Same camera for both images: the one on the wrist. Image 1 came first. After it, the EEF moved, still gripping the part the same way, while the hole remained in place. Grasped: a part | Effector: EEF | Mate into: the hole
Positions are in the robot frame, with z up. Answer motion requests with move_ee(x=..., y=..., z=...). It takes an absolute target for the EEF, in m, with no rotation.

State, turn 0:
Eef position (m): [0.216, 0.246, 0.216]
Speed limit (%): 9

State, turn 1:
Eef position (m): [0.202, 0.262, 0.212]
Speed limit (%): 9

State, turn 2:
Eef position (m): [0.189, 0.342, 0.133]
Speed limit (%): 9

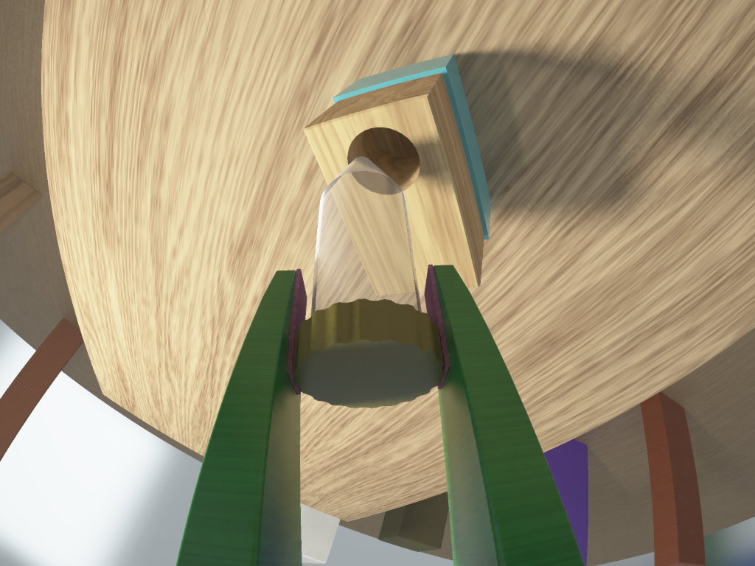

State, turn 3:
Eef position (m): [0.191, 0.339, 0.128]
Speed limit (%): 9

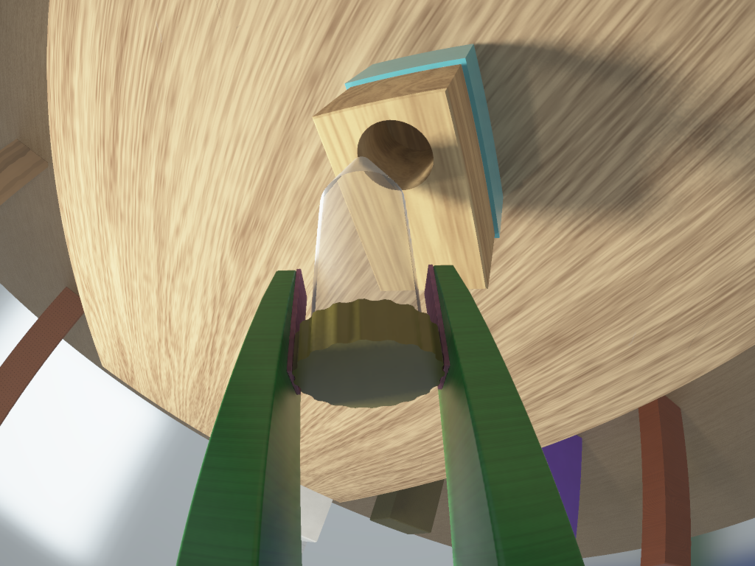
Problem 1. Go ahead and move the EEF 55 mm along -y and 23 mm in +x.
move_ee(x=0.214, y=0.284, z=0.128)

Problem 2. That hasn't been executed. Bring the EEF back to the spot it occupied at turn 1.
move_ee(x=0.202, y=0.262, z=0.212)

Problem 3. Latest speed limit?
9%

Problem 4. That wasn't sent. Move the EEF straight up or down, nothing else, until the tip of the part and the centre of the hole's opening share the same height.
move_ee(x=0.191, y=0.339, z=0.127)
